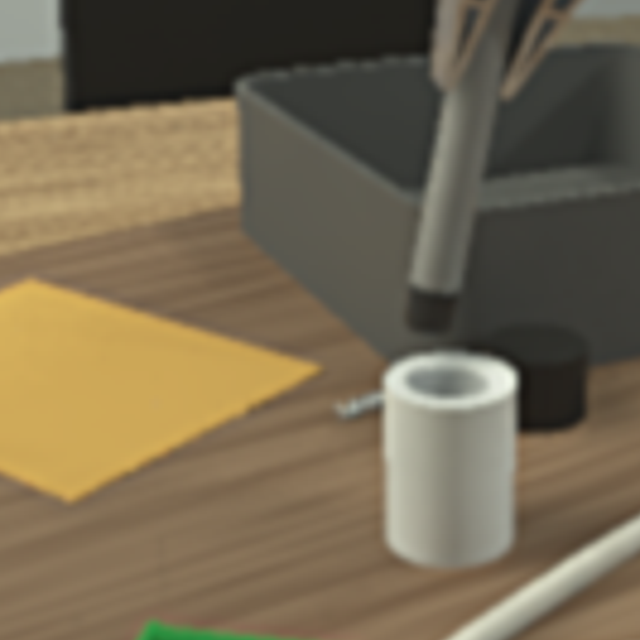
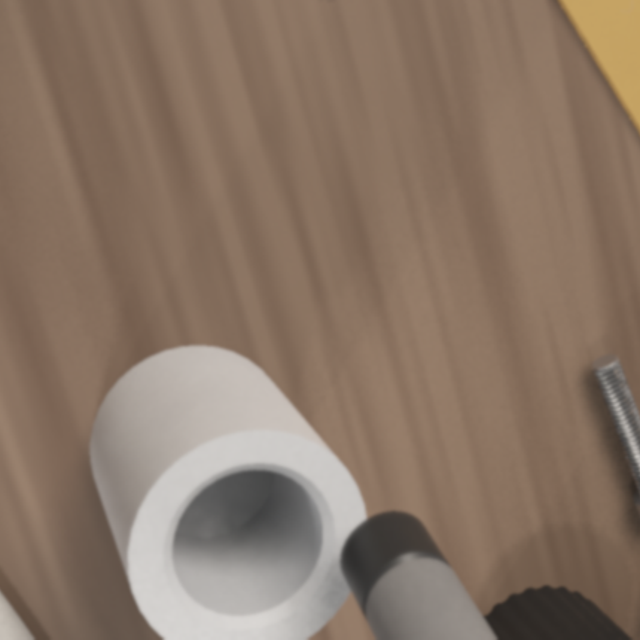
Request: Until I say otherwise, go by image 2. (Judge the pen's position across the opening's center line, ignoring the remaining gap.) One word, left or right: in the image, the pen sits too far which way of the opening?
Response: right
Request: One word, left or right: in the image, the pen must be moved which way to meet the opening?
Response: left
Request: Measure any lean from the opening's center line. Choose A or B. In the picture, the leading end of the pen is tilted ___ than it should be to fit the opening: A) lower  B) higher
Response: B
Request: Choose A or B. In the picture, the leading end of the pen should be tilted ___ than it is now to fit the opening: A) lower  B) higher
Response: A
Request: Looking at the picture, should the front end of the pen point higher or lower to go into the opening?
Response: lower
